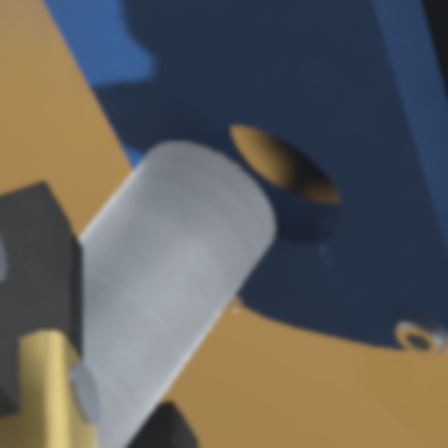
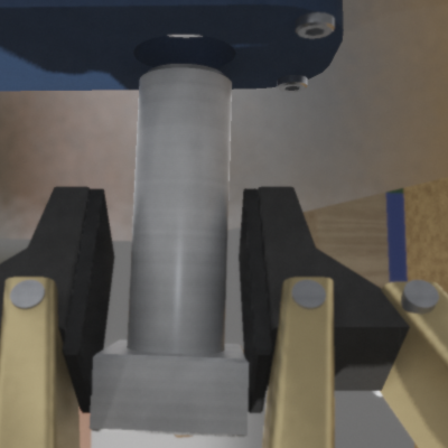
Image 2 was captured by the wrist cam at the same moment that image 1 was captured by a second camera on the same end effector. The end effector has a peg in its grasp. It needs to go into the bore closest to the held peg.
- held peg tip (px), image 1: (213,192)
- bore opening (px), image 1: (269,187)
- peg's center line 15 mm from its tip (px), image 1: (136,293)
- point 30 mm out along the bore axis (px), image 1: (112,413)
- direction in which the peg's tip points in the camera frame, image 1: [0.56, -0.72, 0.41]
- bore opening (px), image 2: (184,54)
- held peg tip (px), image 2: (186,77)
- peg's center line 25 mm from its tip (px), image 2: (180,221)
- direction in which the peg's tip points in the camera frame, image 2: [0.03, -0.99, 0.13]
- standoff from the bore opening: 1.9 mm
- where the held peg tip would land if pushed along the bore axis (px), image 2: (186,67)
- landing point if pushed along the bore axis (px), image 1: (222,180)
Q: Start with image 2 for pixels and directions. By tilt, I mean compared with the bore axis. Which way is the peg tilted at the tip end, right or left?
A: Right
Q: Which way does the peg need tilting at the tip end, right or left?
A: Left
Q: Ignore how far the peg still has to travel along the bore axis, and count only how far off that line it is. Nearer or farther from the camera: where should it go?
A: nearer
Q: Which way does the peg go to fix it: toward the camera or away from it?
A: Toward the camera, 6.0 mm.
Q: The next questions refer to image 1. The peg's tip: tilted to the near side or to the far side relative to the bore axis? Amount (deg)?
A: far side, 1°
